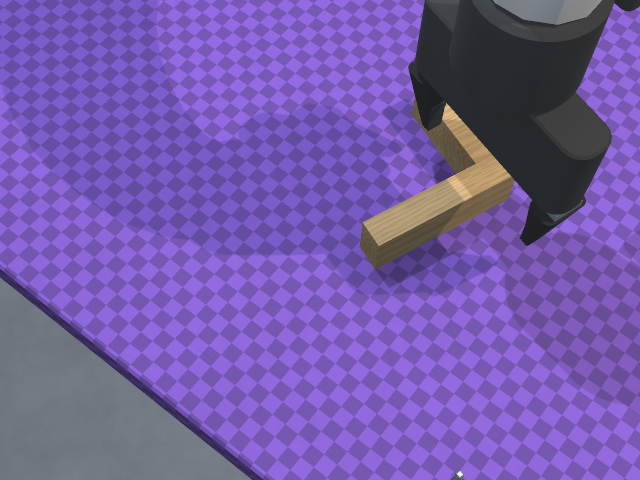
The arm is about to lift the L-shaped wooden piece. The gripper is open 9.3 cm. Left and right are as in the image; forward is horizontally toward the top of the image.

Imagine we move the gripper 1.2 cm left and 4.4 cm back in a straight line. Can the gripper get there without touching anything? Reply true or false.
true
